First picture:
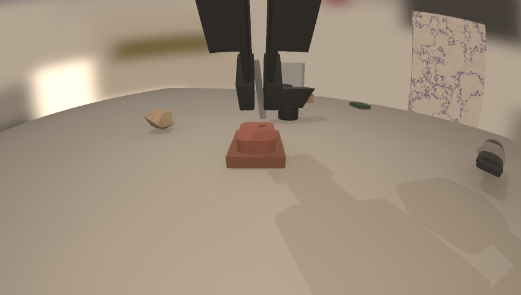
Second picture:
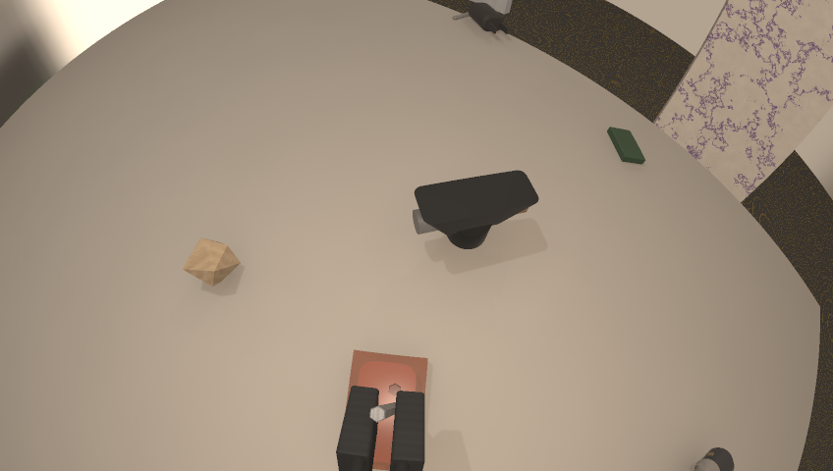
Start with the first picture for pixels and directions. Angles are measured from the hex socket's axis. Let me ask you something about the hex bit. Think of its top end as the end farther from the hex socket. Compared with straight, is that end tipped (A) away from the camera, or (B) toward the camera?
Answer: B

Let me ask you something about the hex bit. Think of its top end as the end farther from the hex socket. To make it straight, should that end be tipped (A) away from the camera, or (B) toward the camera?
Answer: A

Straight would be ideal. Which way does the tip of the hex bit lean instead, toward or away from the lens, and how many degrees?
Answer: Away from the lens, 3°

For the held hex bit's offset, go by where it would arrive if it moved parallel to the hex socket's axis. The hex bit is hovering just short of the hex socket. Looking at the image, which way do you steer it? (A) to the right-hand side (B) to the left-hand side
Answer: B

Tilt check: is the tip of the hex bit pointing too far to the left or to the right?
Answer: right

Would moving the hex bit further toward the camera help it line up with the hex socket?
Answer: No

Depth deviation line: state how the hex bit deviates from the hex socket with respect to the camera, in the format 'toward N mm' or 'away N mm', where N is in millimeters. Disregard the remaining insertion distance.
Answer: toward 6.9 mm
